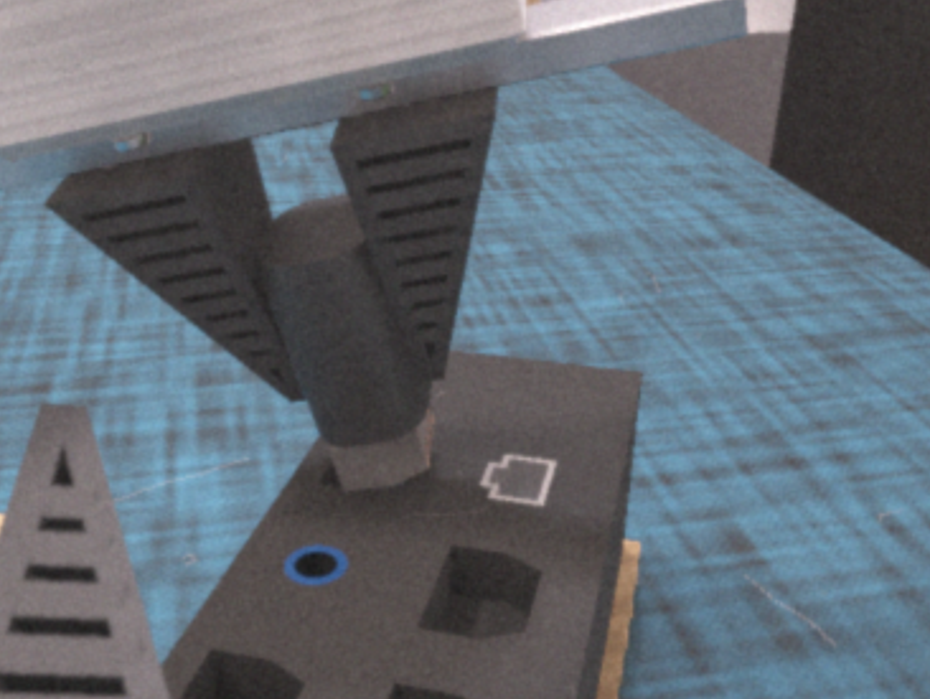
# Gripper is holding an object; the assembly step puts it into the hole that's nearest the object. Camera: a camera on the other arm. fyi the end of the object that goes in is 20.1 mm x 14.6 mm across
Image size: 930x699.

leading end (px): (391, 449)
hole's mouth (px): (377, 458)
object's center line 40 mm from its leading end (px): (325, 252)
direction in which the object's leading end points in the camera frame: [0.23, 0.78, 0.58]
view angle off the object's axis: 54 deg
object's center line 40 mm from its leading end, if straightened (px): (387, 233)
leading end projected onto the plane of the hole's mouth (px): (392, 469)
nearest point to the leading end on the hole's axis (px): (376, 439)
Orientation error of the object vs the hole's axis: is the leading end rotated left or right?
right
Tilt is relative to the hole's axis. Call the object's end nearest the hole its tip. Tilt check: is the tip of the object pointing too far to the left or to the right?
right
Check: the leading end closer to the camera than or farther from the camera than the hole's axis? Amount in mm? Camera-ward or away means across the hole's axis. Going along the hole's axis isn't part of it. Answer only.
closer, 3.6 mm
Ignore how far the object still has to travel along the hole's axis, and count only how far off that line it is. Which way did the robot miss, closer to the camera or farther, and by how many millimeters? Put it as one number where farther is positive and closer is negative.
-3.6 mm
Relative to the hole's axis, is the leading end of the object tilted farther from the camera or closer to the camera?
farther
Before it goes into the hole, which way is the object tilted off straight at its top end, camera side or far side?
Camera side
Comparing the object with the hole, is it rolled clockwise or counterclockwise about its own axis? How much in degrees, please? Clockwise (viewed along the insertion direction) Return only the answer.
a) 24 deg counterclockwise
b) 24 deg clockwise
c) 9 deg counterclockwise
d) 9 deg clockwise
c
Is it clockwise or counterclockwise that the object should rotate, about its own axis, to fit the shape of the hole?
clockwise
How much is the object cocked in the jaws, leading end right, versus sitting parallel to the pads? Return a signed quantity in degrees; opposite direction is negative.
0
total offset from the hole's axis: 4.5 mm
